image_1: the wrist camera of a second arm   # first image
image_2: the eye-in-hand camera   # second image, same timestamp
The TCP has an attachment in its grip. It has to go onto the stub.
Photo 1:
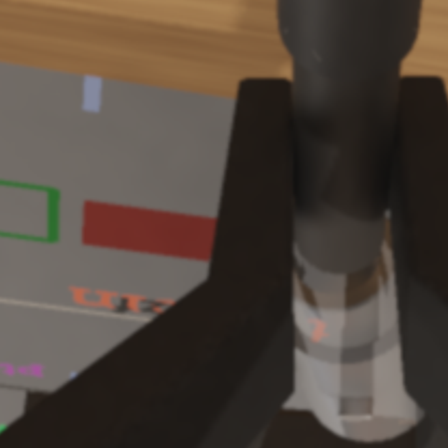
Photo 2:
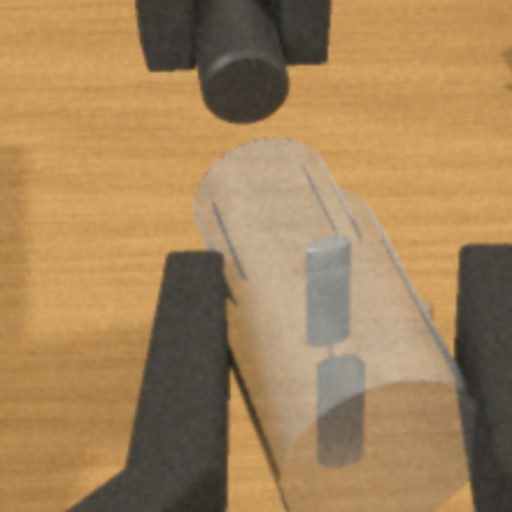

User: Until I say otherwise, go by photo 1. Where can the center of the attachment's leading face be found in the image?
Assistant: (336, 251)
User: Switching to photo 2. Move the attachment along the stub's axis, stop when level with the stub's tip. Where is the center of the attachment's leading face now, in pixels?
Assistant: (245, 123)
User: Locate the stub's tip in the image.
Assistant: (246, 90)
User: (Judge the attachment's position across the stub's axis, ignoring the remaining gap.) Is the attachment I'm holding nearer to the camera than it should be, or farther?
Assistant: It's farther than it should be.
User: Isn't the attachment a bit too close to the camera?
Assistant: No
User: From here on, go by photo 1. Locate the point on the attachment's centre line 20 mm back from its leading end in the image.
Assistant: (356, 322)
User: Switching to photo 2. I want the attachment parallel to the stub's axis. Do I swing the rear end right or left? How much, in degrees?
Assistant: 8.0 degrees left
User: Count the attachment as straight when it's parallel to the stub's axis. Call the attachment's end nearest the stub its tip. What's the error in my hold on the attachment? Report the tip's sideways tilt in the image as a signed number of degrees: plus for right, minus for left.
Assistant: -8.0°
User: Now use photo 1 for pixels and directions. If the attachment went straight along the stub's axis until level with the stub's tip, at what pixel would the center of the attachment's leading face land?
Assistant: (338, 198)
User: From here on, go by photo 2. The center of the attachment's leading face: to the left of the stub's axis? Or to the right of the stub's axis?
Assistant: left
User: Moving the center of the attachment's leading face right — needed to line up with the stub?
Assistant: yes
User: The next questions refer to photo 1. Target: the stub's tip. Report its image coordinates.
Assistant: (338, 234)
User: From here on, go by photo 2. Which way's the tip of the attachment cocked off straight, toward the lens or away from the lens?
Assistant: Toward
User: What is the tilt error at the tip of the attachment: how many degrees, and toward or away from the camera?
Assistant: 2.0° toward the camera
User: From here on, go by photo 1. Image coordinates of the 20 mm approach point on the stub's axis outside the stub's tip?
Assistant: (335, 314)
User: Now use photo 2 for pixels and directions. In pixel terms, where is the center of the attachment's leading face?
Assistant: (261, 194)
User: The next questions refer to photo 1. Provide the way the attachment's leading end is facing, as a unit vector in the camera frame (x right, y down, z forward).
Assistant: [-0.12, -0.59, -0.80]
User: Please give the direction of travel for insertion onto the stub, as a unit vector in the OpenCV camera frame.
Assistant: [0.02, -0.60, -0.80]
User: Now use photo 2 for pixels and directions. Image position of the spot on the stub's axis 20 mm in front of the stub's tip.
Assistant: (273, 208)
